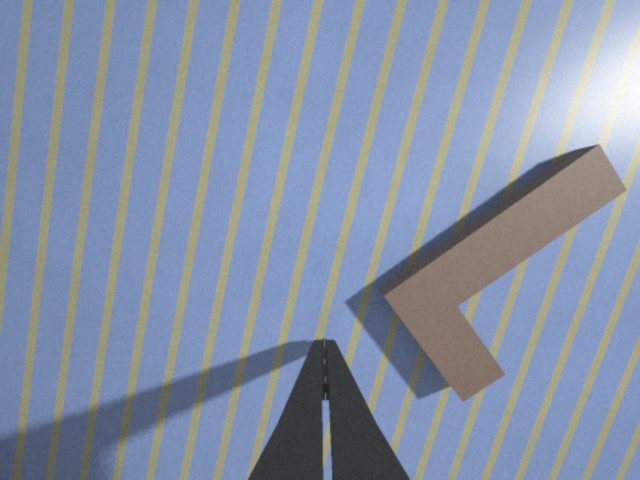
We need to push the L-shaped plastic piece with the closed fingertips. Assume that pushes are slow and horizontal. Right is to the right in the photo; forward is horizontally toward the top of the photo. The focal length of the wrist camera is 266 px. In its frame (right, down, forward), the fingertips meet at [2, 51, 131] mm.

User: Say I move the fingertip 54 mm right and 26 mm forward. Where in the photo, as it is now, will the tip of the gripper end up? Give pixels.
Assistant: [437, 294]

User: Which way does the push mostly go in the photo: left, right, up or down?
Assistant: right

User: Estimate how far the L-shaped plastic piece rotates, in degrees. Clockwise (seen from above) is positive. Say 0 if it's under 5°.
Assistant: 0

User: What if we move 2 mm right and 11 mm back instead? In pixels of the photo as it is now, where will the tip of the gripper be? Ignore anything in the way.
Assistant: [328, 366]
